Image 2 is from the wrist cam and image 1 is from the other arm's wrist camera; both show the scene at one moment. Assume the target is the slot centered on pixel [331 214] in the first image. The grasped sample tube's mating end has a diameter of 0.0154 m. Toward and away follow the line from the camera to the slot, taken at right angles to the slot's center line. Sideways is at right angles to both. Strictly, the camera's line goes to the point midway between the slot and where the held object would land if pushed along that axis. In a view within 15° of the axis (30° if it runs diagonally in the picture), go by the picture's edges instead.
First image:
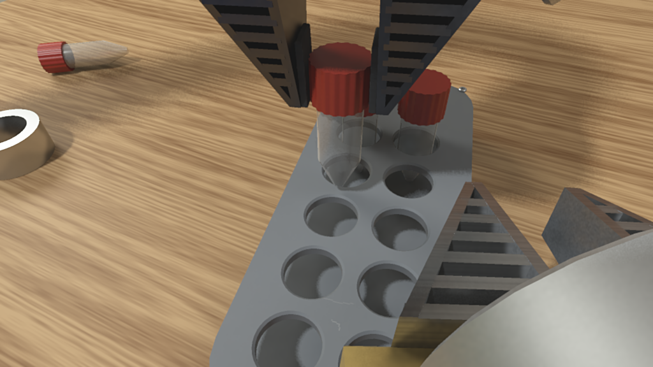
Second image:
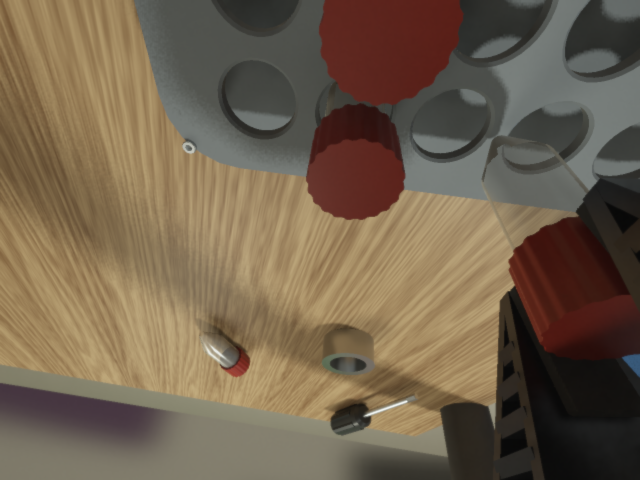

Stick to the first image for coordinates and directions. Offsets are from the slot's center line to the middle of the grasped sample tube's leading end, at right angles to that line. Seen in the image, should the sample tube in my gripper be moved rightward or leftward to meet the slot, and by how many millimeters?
Leftward, 2.6 mm

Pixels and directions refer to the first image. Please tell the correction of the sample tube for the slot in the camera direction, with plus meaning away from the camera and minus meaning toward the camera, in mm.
-12.9 mm

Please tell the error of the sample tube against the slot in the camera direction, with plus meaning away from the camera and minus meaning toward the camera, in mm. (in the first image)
+12.9 mm

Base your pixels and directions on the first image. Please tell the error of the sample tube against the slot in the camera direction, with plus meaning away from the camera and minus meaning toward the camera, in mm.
+12.9 mm
